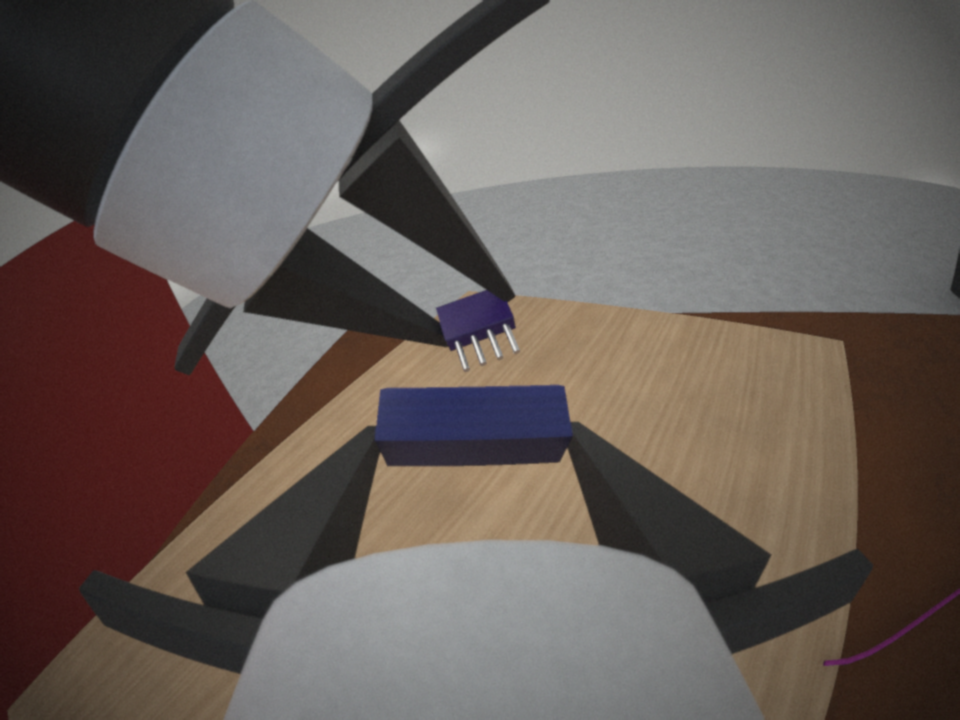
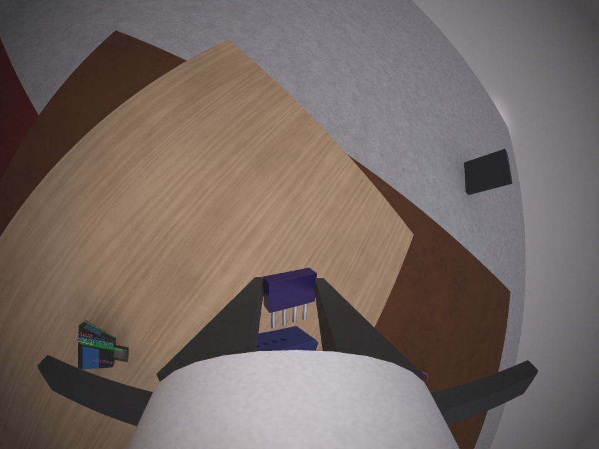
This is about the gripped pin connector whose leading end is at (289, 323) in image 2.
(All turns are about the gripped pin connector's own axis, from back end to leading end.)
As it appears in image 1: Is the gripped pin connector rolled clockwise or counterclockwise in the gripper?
clockwise
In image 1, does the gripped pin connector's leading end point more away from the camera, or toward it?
toward
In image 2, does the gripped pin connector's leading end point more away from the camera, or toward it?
away
